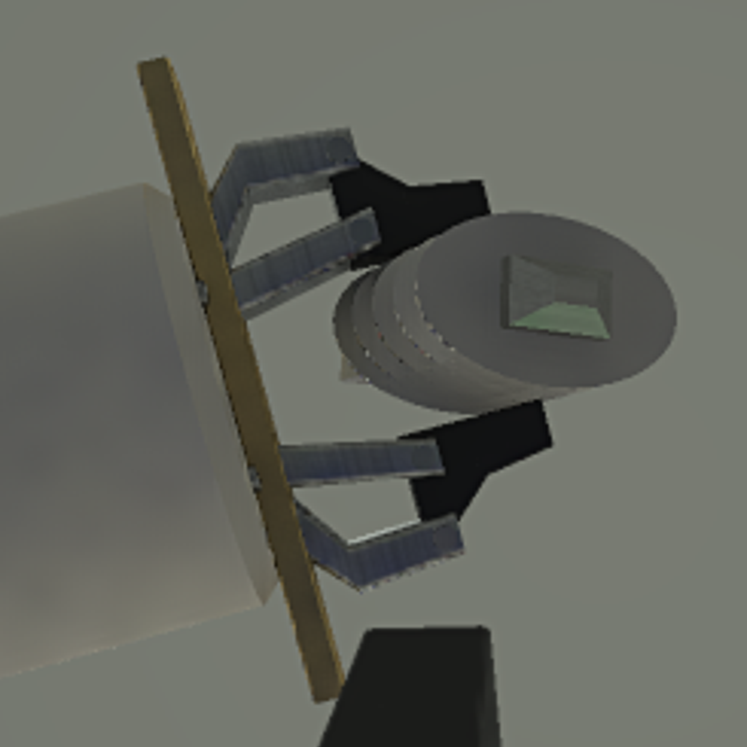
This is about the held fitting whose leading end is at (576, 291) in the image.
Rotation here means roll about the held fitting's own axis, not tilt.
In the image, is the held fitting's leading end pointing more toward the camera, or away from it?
toward
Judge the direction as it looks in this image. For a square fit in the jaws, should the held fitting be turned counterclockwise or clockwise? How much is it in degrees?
counterclockwise, 19 deg
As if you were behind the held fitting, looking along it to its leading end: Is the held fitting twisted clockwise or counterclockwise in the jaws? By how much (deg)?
counterclockwise, 19 deg
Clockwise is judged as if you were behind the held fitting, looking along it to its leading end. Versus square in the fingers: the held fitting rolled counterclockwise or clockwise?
counterclockwise
